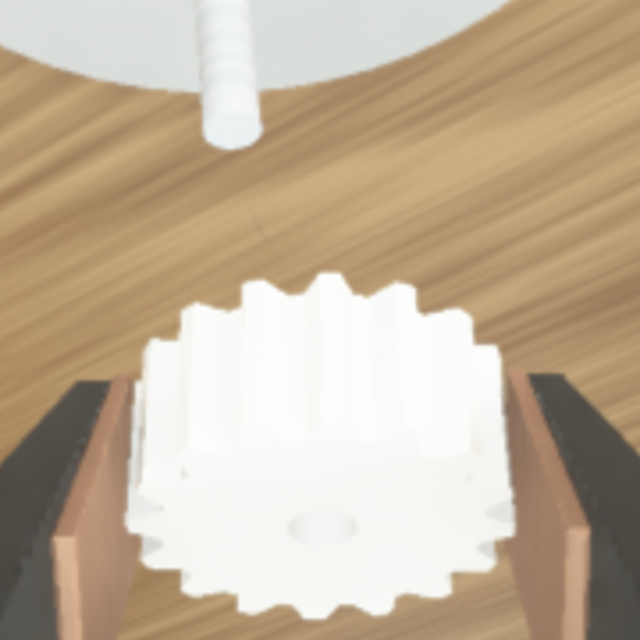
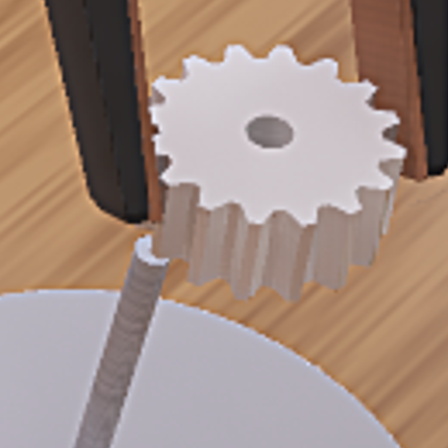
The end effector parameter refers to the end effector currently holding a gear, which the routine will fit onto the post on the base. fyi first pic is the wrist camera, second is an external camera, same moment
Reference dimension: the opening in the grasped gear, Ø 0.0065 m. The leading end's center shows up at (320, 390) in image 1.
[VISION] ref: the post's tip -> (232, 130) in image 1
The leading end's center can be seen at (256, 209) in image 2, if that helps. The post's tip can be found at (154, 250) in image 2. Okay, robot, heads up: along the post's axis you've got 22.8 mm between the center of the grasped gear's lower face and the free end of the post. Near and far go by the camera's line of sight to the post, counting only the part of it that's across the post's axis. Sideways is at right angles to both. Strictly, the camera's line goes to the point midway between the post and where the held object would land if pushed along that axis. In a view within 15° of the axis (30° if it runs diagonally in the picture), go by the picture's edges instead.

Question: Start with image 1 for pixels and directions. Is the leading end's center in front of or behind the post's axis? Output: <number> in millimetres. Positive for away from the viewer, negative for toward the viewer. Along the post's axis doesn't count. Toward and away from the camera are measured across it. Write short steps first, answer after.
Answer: Image 1: leading end at (320, 390), post at (232, 130)
Image 2: leading end at (256, 209), post at (154, 250)
Let g be the gap along the axis, d the offset away from image 1's camera, and s the offset to the right in image 1
s ≈ 5.9 mm
In image 1 it looks 25.3 mm out along the axis: 0.76 g + 0.64 d - 0.02 s = 25.3
In image 2 it looks 9.7 mm out along the axis: 0.66 g - 0.63 d + 0.4 s = 9.7
Solving: g = 23.0 mm, d = 12.4 mm
Answer: 12.4

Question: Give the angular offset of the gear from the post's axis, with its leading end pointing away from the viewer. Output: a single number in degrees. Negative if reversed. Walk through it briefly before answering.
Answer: Leading end at (320, 390)
10 mm back along its center line: (322, 478)
If it were straight, that would be at (330, 482)
The difference has a component of 3.9 px toward the viewer
At about 5.04 px/mm, that's 3.9 / 5.04 = 0.8 mm
Its rear end leans asin(0.8 / 10) = 5° that way, so its leading end points away from the viewer
Answer: 5

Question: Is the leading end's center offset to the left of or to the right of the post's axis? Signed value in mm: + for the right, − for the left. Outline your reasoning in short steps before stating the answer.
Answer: Leading end at (320, 390), post at (232, 130)
Gap along the axis ≈ 22.8 mm
Pushed straight on, it lands at (299, 202)
Its miss has a component of 59.2 px to the right
Scale that way ≈ 9.99 px/mm
Offset = 59.2 / 9.99 = 5.9 mm
Answer: 5.9

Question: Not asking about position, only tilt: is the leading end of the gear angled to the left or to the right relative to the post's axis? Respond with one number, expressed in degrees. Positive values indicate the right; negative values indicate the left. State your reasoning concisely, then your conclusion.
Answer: Leading end at (320, 390)
10 mm back along its center line: (322, 478)
If it were straight, that would be at (330, 482)
The difference has a component of 8.6 px to the left
At about 10.8 px/mm, that's 8.6 / 10.8 = 0.8 mm
Its rear end leans asin(0.8 / 10) = 5° that way, so its leading end points to the right
Answer: 5
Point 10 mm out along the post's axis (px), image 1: (239, 212)
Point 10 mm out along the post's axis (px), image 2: (167, 207)
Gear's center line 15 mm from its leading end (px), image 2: (269, 133)
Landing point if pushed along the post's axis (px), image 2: (220, 309)

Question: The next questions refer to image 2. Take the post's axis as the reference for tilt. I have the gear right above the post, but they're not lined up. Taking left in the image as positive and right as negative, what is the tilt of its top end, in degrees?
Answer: 6°

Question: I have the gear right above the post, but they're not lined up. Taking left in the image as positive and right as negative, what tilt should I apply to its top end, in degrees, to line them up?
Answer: -6°
